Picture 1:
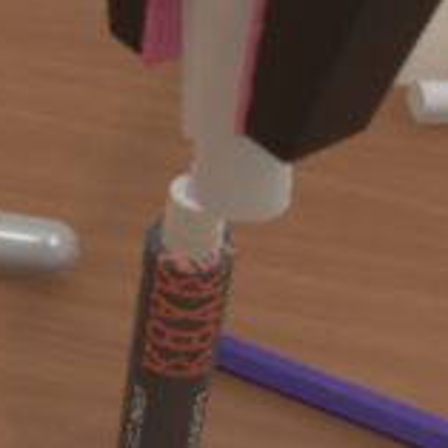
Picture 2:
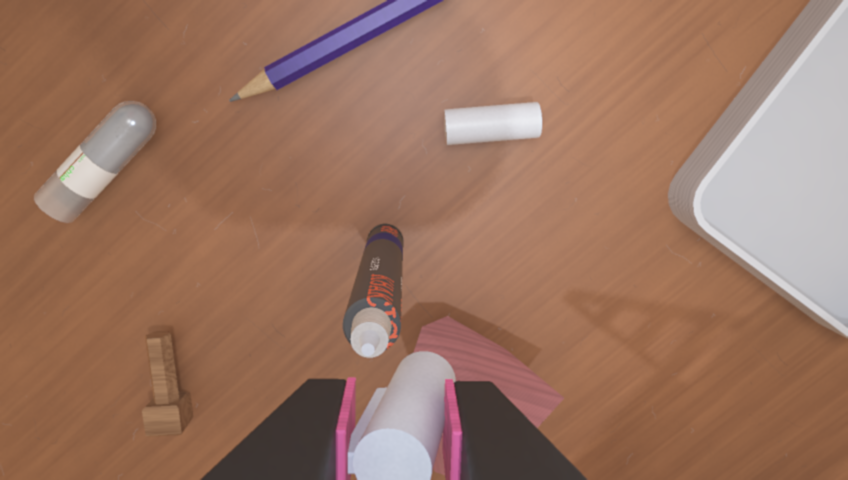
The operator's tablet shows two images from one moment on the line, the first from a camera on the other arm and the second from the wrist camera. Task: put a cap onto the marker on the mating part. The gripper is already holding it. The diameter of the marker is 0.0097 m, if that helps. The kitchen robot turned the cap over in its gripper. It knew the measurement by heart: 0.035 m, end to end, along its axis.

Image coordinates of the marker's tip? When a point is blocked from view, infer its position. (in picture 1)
(204, 159)
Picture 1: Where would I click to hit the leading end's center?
(241, 198)
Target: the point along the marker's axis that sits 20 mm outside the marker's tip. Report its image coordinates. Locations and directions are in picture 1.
(222, 47)
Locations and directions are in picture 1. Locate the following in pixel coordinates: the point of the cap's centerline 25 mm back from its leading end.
(244, 31)
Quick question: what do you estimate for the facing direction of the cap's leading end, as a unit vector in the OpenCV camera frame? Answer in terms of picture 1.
[0.02, 0.94, 0.33]
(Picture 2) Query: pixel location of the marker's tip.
(367, 349)
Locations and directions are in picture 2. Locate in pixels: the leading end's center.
(425, 379)
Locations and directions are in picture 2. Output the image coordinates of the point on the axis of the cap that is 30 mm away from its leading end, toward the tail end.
(398, 449)
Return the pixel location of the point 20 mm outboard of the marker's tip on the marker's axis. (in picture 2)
(361, 388)
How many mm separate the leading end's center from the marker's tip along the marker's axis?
3.9 mm
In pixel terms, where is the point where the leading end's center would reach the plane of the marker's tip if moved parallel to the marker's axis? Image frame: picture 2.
(425, 372)
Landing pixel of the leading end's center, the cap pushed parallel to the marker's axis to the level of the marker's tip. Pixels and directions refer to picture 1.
(237, 219)
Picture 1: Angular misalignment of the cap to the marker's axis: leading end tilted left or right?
right
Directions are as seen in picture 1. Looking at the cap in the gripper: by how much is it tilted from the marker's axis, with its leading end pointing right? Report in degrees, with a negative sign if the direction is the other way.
8
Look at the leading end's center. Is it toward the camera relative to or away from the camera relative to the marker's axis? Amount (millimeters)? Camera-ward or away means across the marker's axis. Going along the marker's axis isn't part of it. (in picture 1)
toward, 12.5 mm
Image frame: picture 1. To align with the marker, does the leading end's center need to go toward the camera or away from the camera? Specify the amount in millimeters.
away, 12.5 mm
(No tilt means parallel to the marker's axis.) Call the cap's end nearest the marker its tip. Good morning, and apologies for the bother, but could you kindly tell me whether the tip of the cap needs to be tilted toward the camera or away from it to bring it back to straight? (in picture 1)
Away
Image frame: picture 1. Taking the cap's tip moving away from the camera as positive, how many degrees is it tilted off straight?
-7°
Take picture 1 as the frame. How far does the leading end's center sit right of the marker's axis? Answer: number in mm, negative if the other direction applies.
6.2
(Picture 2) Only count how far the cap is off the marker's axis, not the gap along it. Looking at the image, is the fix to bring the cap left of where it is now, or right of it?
The fix is to bring it left.
